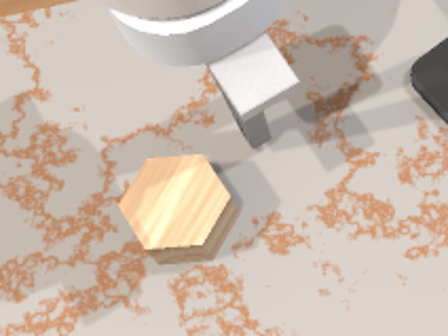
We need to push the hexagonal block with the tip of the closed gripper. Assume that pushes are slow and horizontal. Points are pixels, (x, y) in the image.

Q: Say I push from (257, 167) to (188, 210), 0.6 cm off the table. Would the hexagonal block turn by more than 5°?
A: No
